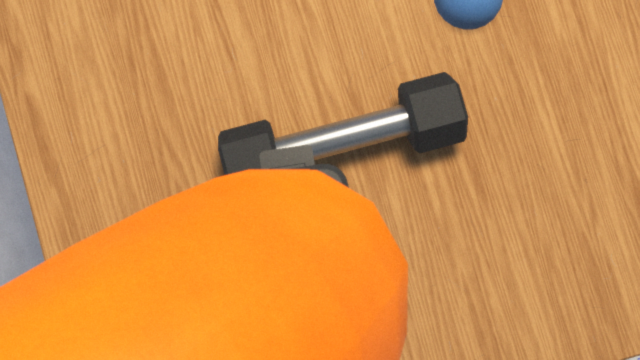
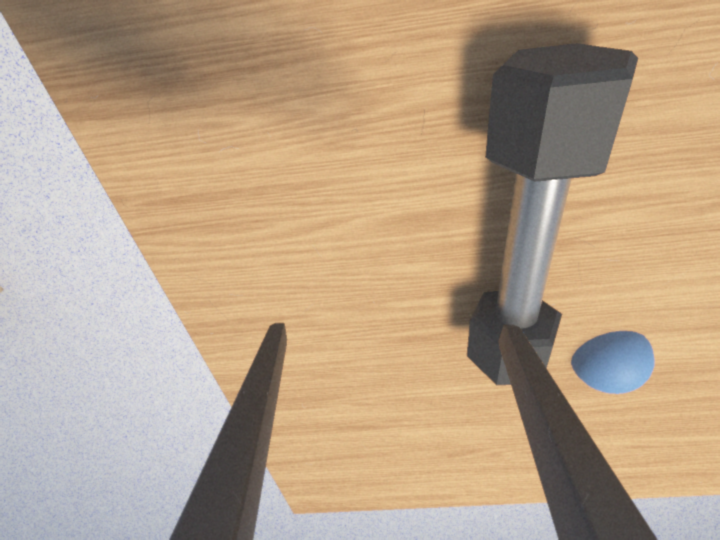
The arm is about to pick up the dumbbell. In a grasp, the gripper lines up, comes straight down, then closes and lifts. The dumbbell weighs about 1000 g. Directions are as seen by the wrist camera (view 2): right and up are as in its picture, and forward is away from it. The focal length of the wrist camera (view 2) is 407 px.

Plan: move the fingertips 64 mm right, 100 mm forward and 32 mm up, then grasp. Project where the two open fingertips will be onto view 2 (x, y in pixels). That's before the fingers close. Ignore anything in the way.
[437, 243] and [554, 244]

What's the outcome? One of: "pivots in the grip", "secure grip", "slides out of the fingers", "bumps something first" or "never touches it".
secure grip

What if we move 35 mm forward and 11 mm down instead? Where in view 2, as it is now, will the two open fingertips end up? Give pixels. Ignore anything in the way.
[302, 346] and [468, 347]

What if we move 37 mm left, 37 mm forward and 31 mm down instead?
[207, 397] and [372, 398]
